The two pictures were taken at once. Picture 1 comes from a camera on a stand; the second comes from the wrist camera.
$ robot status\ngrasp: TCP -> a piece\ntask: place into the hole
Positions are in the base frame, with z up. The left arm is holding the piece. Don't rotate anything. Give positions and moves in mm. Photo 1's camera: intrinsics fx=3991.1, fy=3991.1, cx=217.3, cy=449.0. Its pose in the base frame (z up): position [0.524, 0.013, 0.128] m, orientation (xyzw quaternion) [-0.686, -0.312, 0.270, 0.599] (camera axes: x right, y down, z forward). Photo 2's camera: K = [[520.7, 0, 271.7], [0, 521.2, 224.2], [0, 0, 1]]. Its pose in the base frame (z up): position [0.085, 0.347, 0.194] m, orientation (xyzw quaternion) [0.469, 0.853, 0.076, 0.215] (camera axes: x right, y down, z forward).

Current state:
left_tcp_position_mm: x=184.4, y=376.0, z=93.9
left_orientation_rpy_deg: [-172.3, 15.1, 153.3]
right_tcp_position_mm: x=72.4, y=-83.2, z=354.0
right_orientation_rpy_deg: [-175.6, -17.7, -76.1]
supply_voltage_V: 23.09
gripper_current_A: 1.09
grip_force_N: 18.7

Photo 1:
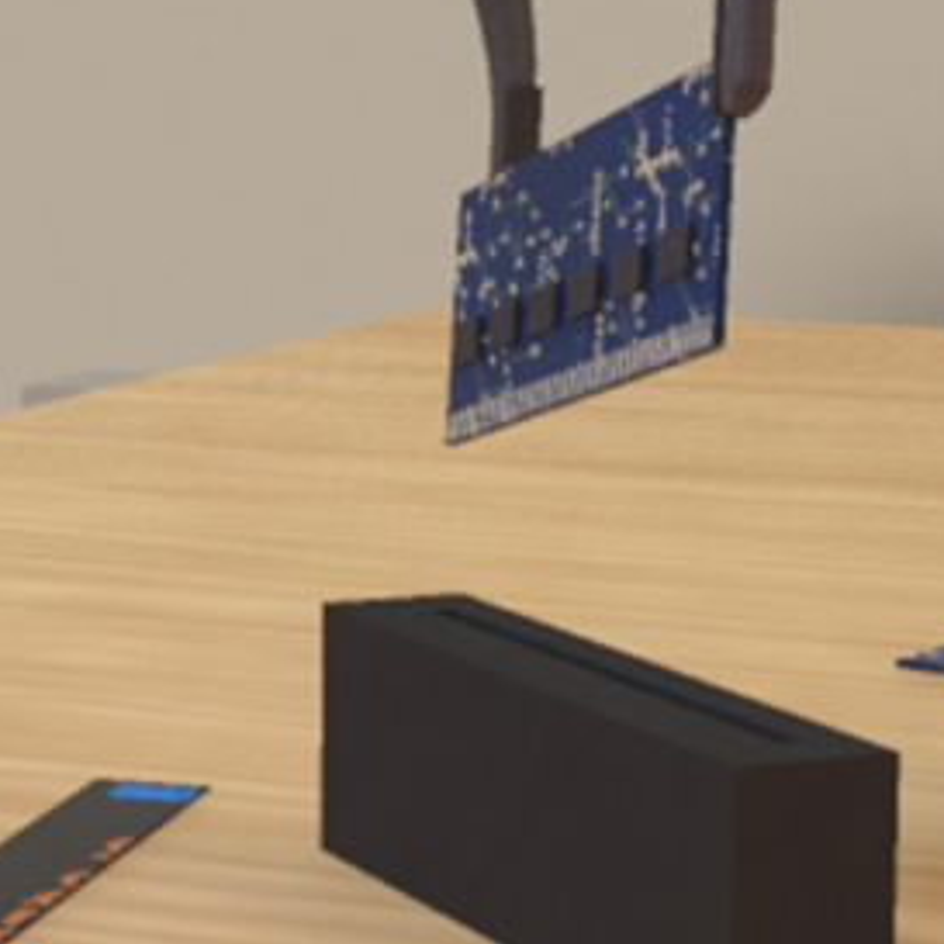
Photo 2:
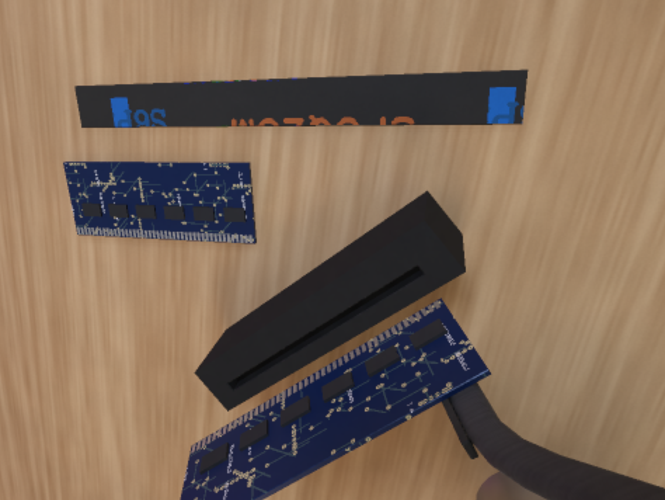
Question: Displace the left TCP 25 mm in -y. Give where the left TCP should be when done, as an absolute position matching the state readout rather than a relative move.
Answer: x=184.4, y=351.0, z=93.9
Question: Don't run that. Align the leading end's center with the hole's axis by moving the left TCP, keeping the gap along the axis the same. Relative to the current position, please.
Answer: x=8.2, y=-2.0, z=0.0
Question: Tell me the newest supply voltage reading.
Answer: 23.09 V
